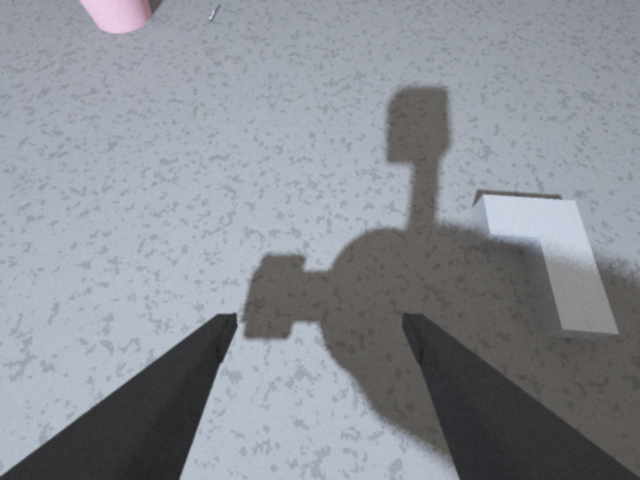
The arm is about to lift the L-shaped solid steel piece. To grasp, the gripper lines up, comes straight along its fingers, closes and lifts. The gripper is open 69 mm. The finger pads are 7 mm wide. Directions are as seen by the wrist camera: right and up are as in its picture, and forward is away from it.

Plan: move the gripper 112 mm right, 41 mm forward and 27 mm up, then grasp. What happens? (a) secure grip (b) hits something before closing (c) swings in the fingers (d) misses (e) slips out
a

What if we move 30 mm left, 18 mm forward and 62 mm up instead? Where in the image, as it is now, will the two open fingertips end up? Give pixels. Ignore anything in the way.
(184, 178) and (330, 178)

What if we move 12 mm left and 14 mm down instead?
(207, 352) and (372, 352)
